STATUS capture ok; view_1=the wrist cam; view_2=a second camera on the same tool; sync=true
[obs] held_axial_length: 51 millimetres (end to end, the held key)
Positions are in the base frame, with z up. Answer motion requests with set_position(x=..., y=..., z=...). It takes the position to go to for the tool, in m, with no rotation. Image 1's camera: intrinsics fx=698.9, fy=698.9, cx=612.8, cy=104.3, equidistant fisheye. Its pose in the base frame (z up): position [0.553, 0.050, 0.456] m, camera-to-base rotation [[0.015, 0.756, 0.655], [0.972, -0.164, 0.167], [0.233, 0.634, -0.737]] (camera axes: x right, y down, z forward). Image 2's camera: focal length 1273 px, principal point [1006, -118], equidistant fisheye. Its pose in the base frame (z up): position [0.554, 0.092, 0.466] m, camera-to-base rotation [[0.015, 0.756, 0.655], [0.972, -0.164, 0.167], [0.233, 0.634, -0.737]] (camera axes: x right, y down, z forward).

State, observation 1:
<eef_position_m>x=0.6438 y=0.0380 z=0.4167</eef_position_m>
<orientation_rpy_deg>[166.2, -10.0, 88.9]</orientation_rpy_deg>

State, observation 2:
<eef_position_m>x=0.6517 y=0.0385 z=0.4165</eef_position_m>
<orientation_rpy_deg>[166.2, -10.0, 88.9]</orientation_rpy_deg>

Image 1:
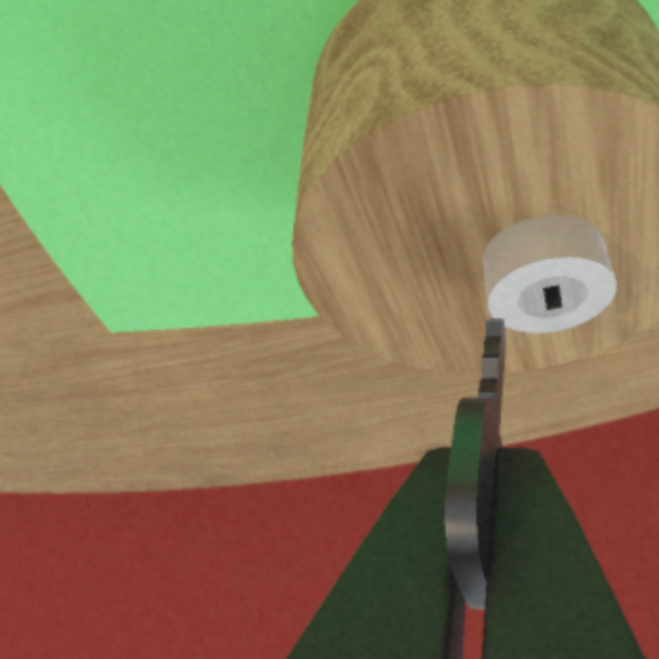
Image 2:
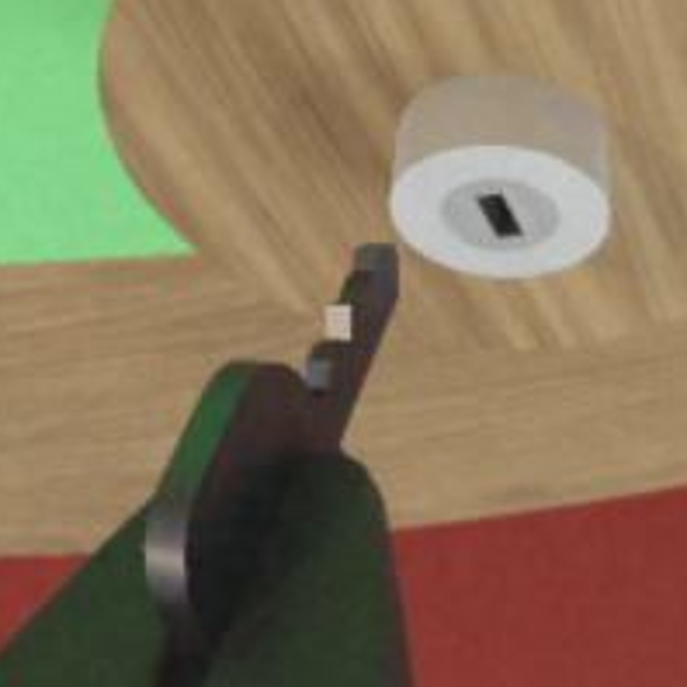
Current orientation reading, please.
[166.2, -10.0, 88.9]

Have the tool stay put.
set_position(x=0.6517, y=0.0385, z=0.4165)

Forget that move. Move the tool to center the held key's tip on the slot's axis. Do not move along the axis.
set_position(x=0.6577, y=0.0494, z=0.4165)

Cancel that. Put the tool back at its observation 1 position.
set_position(x=0.6438, y=0.0380, z=0.4167)
